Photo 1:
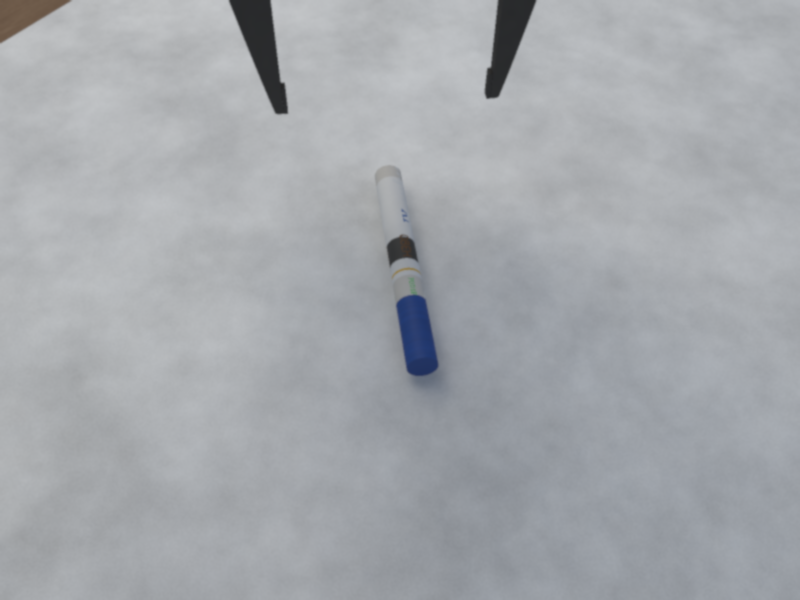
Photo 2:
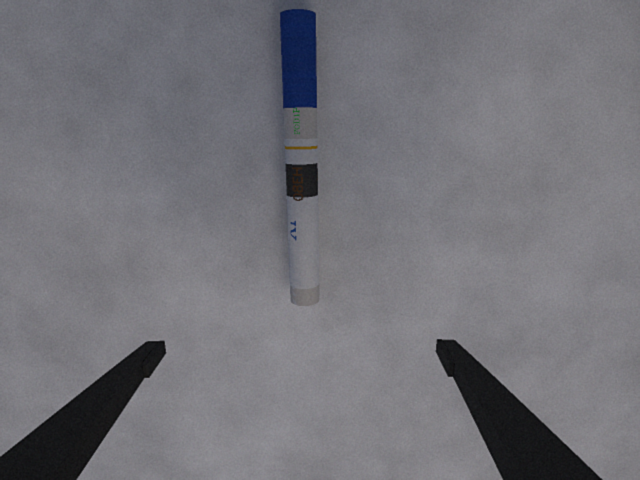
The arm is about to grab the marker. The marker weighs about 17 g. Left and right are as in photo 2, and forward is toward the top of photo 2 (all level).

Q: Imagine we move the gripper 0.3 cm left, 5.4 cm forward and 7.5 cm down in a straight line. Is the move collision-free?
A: No
